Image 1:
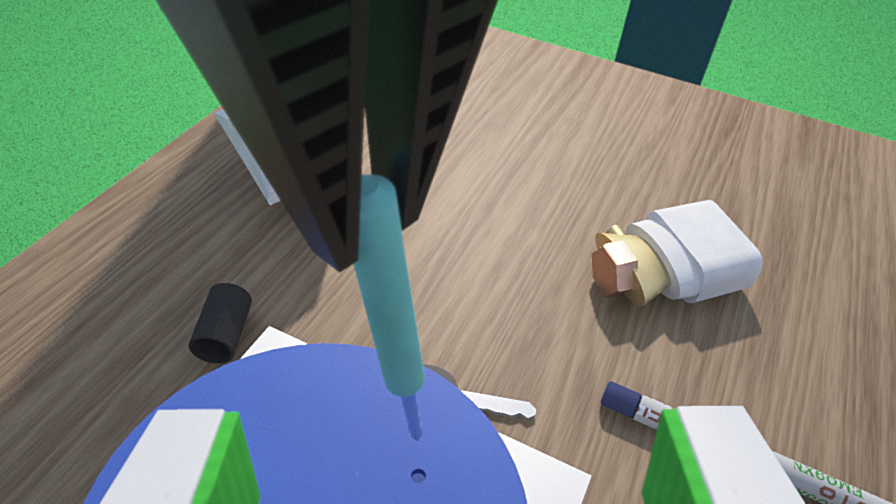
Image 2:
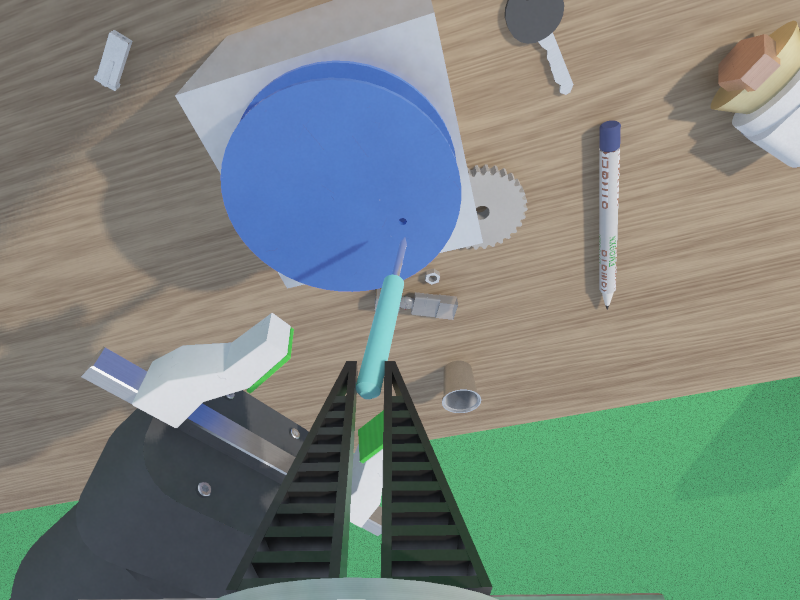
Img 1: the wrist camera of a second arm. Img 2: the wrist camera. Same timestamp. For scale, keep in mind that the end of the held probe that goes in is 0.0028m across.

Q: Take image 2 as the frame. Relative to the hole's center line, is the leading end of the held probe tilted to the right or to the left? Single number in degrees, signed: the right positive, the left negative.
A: 9
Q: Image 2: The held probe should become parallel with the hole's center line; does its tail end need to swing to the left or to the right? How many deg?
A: 9° right
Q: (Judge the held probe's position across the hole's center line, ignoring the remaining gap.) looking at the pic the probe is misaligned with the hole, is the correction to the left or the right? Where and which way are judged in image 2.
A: to the left
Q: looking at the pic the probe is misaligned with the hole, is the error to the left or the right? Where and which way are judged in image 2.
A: to the right
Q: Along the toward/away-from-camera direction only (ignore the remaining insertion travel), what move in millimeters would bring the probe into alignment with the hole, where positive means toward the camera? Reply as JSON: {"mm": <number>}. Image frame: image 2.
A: {"mm": -1.3}
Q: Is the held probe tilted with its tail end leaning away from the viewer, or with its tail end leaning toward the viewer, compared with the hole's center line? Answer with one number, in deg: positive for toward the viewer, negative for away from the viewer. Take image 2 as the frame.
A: 1
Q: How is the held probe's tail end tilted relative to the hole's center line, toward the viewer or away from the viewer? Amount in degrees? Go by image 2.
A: 1° toward
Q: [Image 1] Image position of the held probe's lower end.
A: (417, 440)
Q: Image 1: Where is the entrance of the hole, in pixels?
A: (418, 475)
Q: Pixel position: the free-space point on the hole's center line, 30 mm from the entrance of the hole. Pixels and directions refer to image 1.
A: (423, 403)
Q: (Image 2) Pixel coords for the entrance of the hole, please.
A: (402, 221)
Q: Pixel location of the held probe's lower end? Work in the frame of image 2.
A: (404, 237)
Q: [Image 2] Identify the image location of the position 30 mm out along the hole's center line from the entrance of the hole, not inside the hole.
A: (403, 266)
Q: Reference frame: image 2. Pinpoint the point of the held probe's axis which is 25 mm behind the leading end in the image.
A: (395, 277)
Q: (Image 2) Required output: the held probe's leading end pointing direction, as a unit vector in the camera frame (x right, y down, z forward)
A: [0.14, -0.66, 0.74]
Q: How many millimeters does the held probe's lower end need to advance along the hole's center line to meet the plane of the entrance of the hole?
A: 13.3 mm
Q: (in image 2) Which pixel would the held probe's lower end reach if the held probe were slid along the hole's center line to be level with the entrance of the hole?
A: (404, 218)
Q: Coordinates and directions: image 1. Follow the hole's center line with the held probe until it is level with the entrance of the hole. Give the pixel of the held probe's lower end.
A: (415, 469)
